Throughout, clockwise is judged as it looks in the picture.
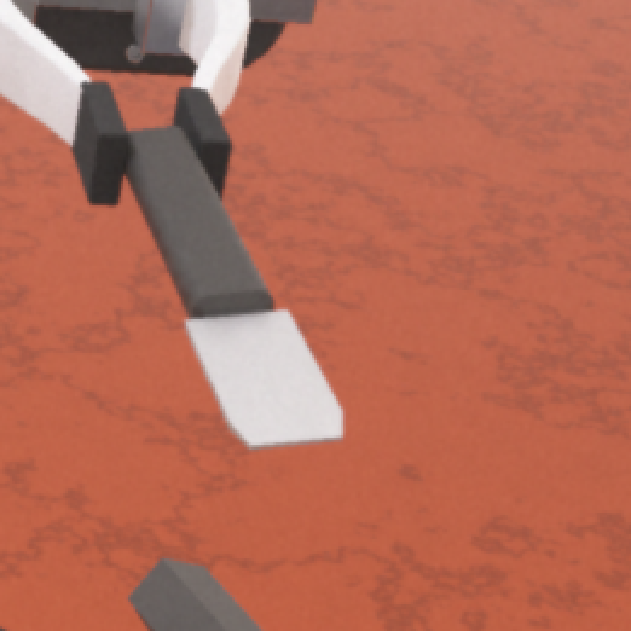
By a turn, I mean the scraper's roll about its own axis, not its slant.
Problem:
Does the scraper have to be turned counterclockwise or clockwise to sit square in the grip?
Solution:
Clockwise
